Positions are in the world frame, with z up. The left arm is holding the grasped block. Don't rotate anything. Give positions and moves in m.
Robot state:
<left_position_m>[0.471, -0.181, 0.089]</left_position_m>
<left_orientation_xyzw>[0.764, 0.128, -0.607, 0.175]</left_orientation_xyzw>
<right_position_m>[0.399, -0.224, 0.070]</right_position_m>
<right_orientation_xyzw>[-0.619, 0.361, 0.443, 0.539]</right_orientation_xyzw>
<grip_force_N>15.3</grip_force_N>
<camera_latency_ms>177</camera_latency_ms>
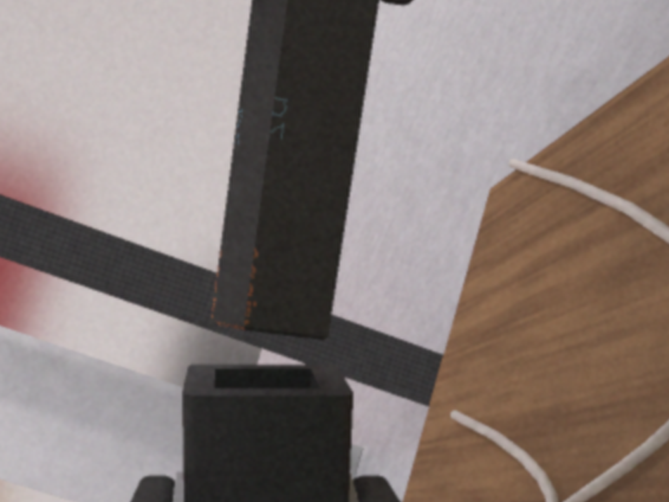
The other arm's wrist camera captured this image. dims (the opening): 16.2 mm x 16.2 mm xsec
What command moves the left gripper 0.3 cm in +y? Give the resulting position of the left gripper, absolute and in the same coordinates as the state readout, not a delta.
[0.471, -0.178, 0.089]
